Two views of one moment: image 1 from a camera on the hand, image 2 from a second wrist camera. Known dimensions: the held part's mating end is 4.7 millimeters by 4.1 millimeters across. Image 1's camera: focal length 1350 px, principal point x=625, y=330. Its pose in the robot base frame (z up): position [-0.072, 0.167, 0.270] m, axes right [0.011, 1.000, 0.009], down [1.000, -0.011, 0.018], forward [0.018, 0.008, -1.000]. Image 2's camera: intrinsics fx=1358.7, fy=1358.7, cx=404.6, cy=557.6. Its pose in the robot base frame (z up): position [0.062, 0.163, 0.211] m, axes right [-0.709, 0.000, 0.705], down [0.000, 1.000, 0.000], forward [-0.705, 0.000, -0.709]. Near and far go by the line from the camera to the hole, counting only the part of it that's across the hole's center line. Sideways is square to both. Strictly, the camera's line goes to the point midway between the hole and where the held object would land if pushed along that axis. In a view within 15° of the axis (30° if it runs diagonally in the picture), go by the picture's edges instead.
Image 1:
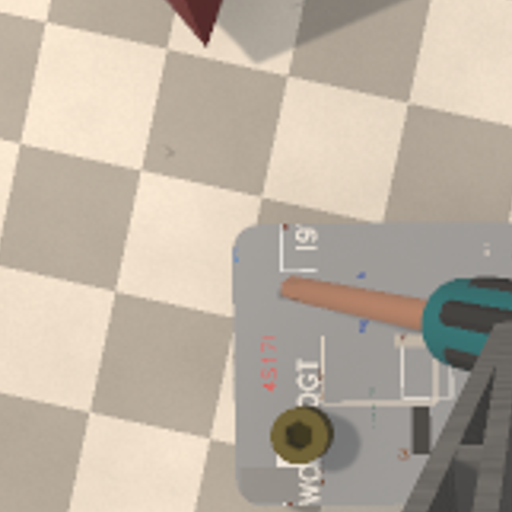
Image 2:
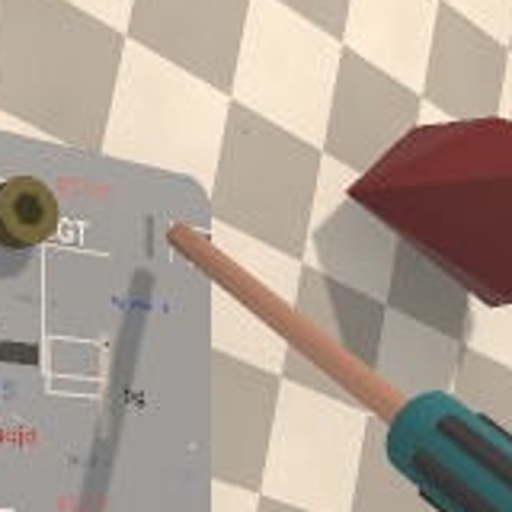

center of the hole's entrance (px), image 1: x=298, y=436
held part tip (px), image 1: x=291, y=288
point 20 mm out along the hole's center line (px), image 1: x=272, y=447
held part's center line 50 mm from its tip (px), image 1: x=390, y=308
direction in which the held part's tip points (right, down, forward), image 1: [-0.52, -0.09, 0.85]
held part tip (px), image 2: x=177, y=233
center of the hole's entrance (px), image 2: x=29, y=209
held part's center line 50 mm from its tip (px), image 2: x=322, y=351
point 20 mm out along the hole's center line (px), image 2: x=97, y=185
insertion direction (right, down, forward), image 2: [-0.70, 0.00, 0.71]
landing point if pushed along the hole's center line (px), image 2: x=173, y=234
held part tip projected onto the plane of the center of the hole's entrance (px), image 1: x=293, y=288
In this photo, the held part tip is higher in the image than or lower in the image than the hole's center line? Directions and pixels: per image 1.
higher
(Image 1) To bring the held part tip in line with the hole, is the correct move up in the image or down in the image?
down
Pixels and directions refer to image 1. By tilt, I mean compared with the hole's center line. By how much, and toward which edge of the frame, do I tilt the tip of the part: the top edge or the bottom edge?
4° toward the bottom edge
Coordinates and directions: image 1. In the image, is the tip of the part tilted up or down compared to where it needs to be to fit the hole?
up
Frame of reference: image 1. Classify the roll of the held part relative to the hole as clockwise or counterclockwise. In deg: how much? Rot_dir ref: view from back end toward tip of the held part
Hard to tell from this view: somewhere between 23 deg clockwise and 5 deg counterclockwise. I'd look again from closer, or from another side.
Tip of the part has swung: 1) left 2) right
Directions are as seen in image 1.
1
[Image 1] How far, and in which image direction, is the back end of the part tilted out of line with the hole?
31° to the right
